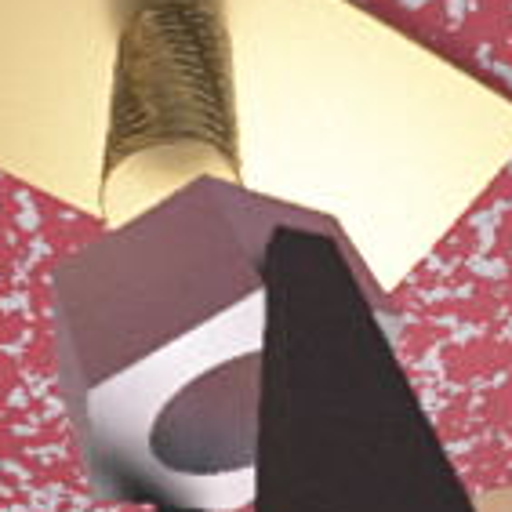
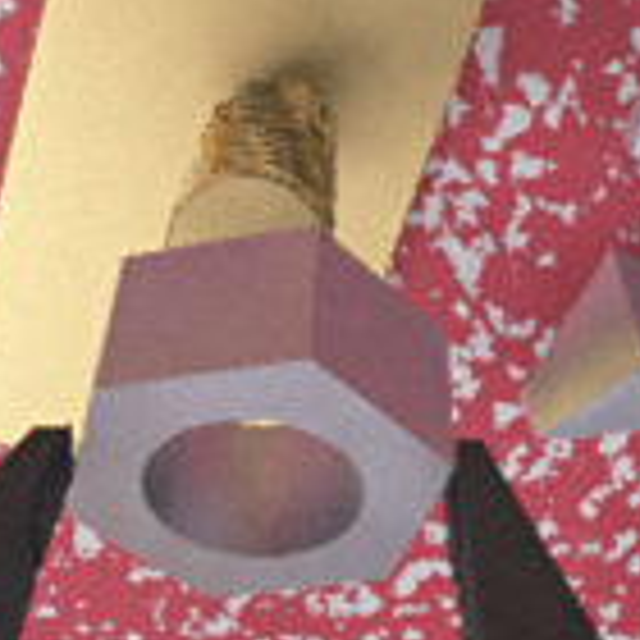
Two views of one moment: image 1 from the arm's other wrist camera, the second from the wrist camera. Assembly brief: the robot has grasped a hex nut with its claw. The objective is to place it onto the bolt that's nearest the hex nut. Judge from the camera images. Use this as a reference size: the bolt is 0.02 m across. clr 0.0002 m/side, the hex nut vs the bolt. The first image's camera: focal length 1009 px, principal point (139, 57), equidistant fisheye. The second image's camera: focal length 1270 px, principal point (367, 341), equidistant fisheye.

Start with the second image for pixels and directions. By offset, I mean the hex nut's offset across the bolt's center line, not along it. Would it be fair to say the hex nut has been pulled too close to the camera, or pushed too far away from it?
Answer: pushed
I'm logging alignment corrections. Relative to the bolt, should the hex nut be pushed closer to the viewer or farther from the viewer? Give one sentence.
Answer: It should be pushed closer to the viewer.
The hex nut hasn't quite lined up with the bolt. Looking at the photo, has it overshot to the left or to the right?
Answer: It has overshot to the right.
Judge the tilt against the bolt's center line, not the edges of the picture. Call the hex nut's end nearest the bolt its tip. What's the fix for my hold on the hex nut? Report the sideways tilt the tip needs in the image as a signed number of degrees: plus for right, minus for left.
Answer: 3.1°
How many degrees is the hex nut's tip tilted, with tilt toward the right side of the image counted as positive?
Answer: -3.1°
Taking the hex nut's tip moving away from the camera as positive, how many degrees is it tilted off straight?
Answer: -18.5°
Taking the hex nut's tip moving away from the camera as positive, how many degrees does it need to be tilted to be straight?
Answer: 18.5°
